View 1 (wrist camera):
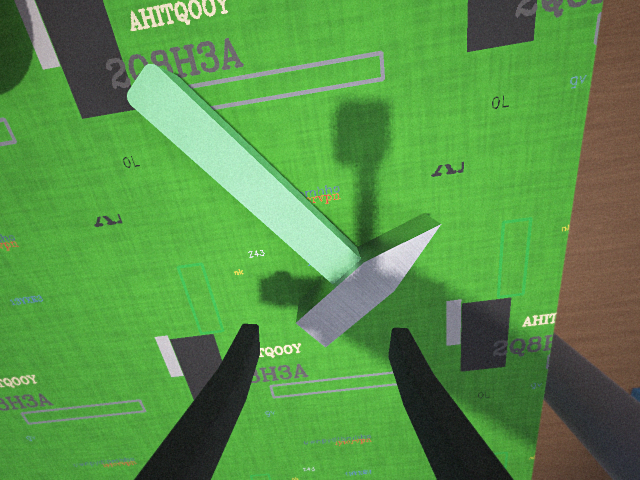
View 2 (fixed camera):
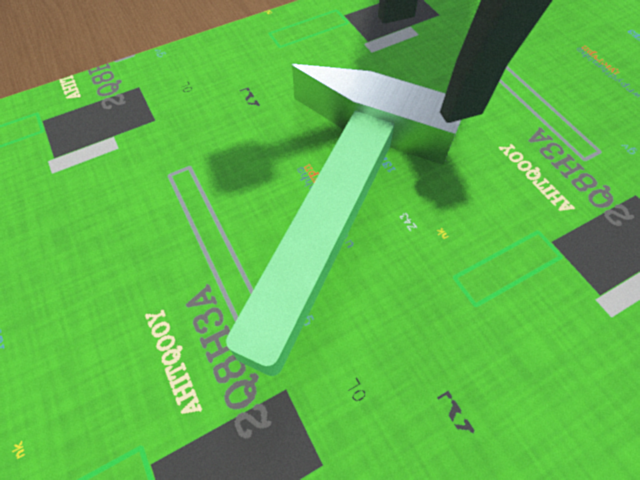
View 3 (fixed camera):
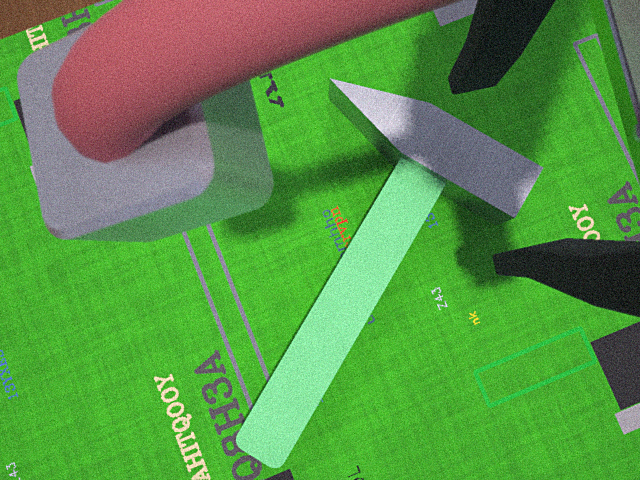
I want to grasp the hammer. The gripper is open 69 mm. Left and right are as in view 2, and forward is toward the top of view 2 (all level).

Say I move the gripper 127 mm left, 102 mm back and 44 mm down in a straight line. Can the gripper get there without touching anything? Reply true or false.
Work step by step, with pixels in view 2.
Path of the gripper's tip: (426, 60) to (176, 275)
Height above the table: 71 mm to 26 mm
Nothing is in the way.
Answer: true
